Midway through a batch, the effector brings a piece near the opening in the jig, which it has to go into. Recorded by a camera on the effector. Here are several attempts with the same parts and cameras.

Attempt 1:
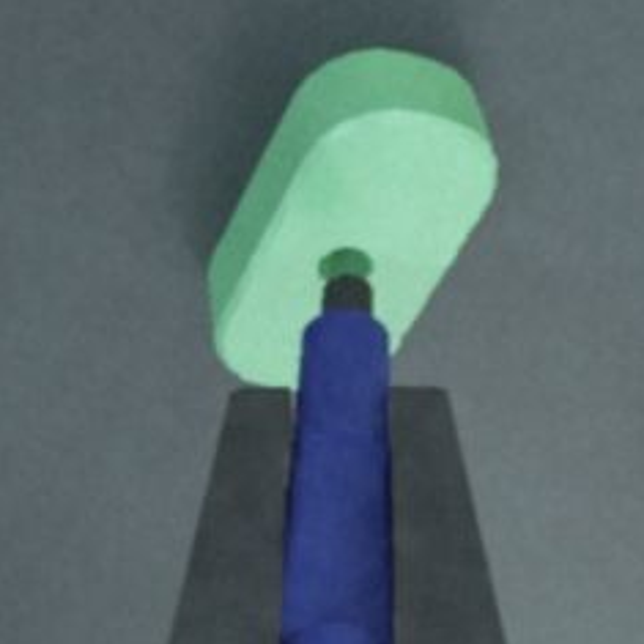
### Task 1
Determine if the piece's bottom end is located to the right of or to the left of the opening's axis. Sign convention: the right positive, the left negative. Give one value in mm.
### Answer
-0.1

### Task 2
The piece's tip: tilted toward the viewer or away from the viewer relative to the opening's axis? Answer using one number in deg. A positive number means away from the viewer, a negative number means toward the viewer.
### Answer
1
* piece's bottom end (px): (348, 291)
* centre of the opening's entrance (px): (345, 268)
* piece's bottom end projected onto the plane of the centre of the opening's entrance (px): (341, 254)
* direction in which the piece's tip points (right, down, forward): [-0.04, -0.69, 0.72]

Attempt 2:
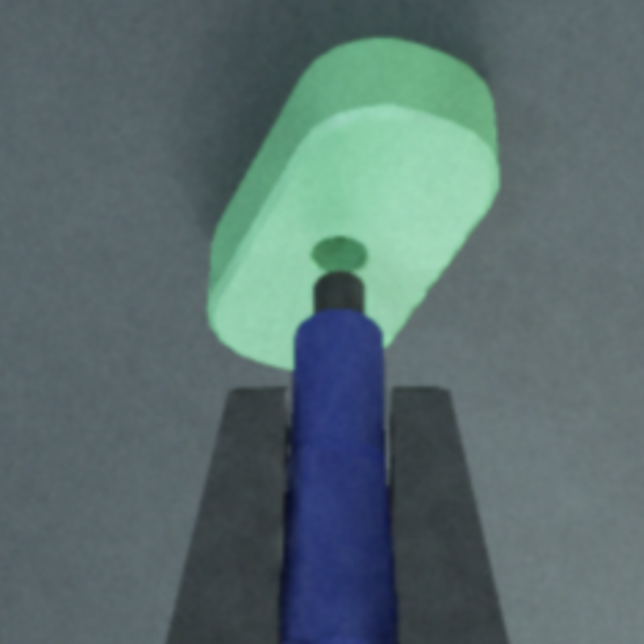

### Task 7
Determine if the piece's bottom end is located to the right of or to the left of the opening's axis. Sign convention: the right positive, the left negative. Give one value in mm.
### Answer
0.0

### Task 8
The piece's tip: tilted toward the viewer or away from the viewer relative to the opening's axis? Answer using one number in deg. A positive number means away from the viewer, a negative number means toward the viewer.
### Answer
0
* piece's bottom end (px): (339, 286)
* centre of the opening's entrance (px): (339, 256)
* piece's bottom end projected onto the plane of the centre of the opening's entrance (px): (339, 256)
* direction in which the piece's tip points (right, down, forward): [-0.07, -0.74, 0.67]

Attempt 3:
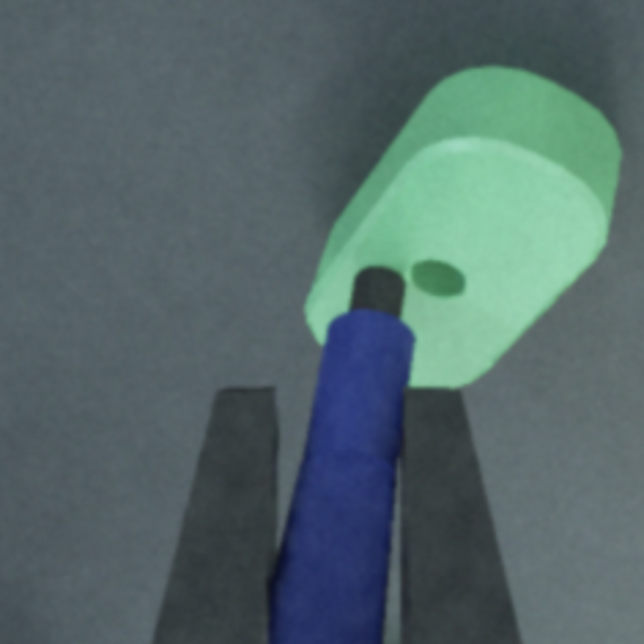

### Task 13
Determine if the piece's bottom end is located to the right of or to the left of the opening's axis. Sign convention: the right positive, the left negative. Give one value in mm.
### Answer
-4.4

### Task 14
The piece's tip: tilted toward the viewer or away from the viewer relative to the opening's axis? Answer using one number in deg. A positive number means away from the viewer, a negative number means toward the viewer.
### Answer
-4
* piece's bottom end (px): (380, 280)
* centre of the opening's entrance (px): (437, 280)
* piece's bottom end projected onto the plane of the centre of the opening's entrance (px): (382, 273)
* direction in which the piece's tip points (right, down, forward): [0.09, -0.80, 0.60]

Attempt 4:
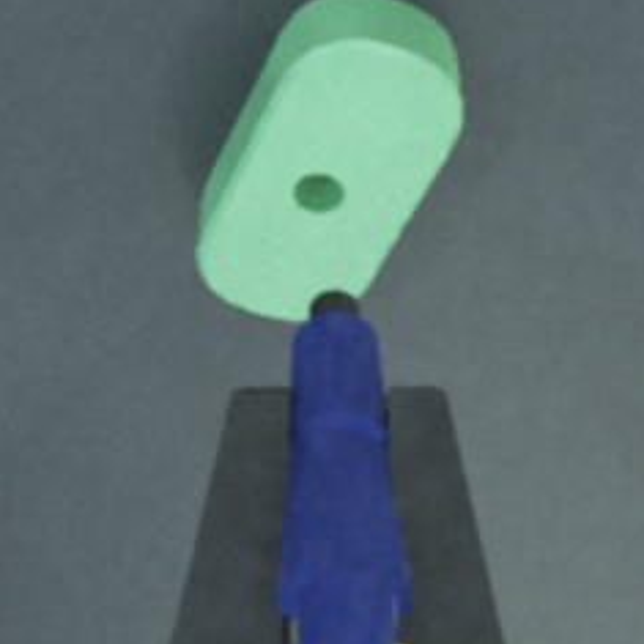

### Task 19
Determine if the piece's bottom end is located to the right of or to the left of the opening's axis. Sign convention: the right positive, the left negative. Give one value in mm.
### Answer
1.3

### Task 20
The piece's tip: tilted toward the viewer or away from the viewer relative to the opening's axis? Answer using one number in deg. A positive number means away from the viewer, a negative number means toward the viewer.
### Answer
8
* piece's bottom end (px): (334, 309)
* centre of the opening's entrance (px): (318, 195)
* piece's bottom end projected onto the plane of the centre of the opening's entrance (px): (332, 189)
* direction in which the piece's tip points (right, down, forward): [-0.12, -0.54, 0.83]

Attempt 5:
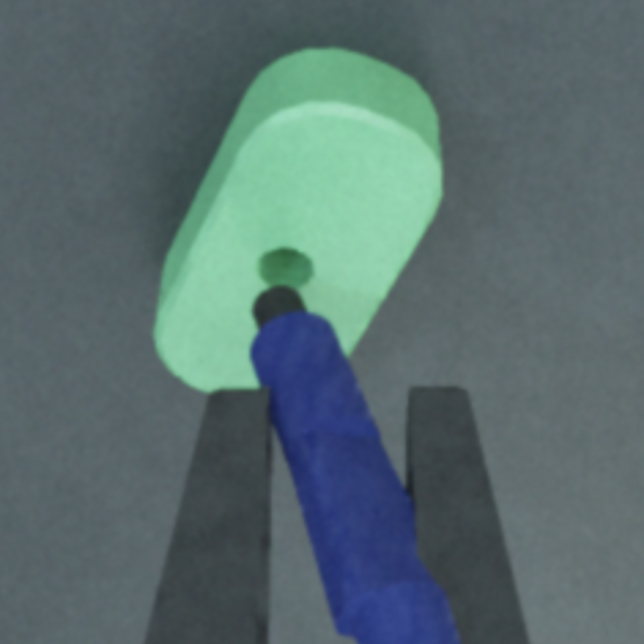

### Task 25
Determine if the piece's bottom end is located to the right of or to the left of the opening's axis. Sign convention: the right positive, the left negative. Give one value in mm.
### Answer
-0.6
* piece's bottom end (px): (276, 304)
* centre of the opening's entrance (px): (285, 270)
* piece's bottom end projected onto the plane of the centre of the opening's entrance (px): (277, 279)
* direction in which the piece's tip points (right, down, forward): [-0.35, -0.59, 0.73]

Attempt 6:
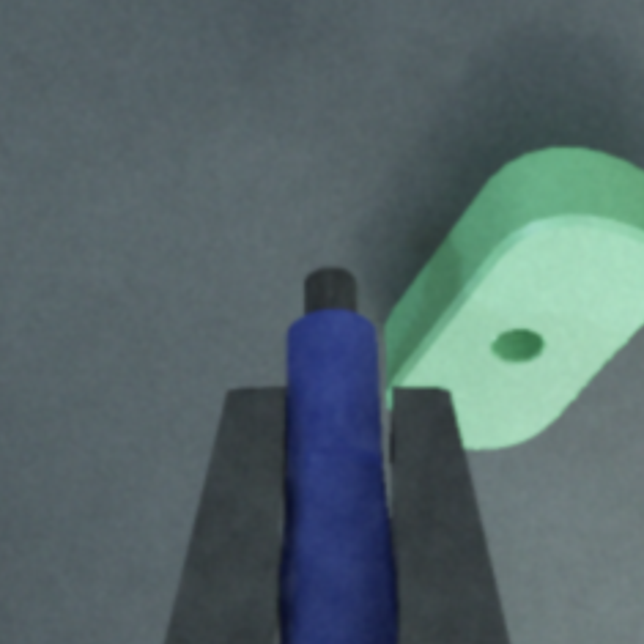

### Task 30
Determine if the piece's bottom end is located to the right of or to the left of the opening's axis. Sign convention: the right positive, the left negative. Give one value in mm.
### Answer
-15.4

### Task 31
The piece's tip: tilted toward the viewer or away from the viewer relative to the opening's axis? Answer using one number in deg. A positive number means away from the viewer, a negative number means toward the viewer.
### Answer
-4
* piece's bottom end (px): (330, 282)
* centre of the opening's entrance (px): (517, 346)
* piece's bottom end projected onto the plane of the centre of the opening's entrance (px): (330, 262)
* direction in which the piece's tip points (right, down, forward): [-0.09, -0.78, 0.62]

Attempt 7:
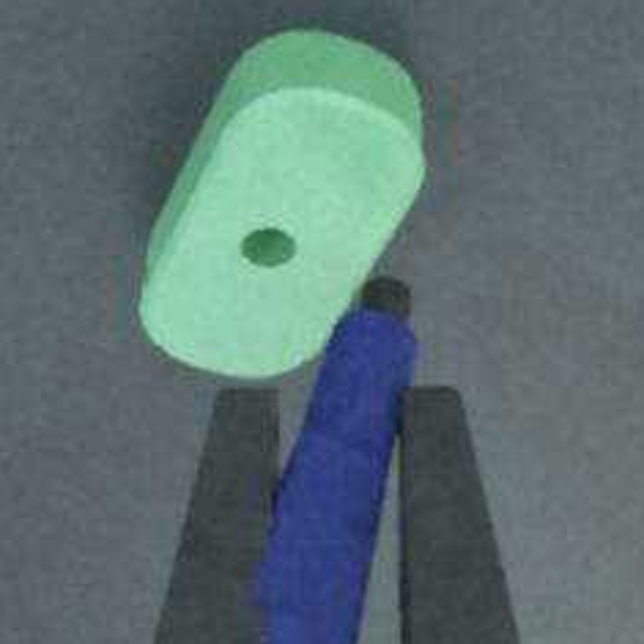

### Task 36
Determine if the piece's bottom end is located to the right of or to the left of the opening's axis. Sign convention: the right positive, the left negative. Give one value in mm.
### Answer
9.8

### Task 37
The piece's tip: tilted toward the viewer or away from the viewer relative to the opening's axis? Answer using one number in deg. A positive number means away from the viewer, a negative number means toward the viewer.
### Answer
-2
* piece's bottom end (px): (388, 294)
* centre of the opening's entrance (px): (268, 249)
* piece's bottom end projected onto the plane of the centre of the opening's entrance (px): (387, 249)
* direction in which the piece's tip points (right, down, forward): [0.15, -0.67, 0.73]

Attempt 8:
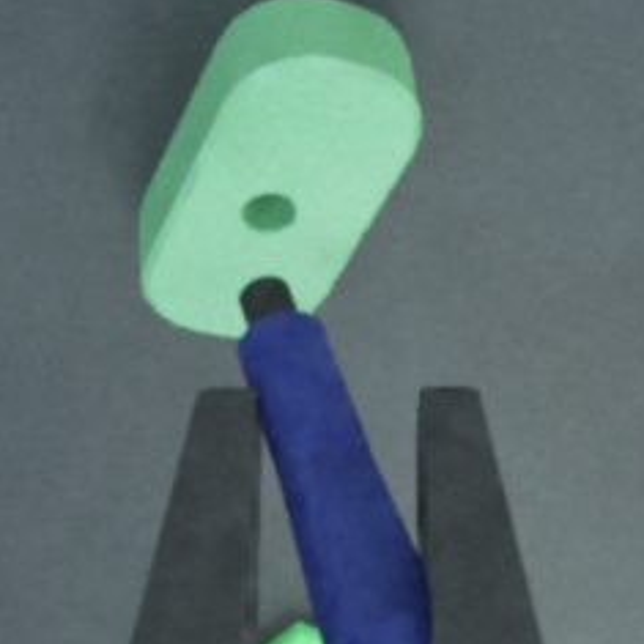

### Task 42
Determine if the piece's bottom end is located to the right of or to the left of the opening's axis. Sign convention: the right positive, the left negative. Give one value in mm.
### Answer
-1.1

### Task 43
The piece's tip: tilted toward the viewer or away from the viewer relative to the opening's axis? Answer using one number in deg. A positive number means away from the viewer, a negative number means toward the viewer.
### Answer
0
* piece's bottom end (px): (263, 293)
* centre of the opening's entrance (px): (269, 214)
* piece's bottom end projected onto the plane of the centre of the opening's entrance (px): (257, 221)
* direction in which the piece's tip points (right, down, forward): [-0.35, -0.69, 0.63]
